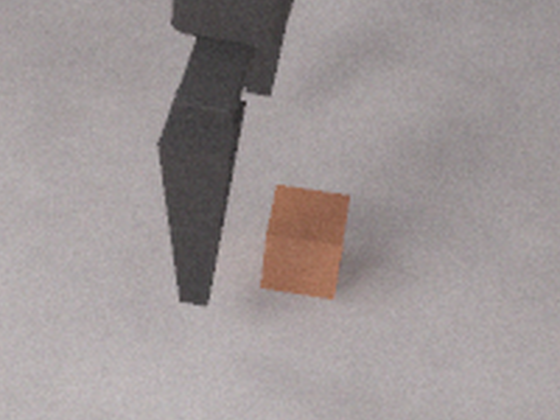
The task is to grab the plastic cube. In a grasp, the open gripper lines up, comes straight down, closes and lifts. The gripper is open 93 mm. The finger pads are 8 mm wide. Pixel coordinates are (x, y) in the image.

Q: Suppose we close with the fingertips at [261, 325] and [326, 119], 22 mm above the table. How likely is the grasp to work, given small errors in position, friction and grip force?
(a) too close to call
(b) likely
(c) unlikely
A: a
